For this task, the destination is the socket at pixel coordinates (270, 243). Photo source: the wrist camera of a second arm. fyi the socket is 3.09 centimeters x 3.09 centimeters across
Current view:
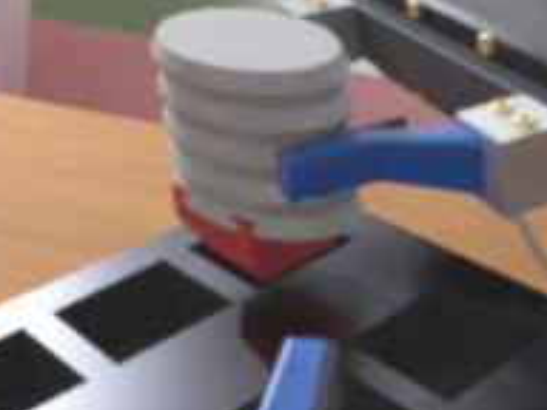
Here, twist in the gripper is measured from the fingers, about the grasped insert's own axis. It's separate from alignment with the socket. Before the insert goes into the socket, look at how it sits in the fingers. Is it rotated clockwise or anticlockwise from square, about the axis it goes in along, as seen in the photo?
It's rotated anticlockwise from square.
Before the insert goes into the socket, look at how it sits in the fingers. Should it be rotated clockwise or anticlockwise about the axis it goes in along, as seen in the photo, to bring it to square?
It should be rotated clockwise.
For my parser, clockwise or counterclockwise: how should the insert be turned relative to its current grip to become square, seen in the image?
clockwise
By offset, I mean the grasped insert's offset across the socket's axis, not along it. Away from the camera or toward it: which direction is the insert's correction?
Away from the camera.
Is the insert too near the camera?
Yes
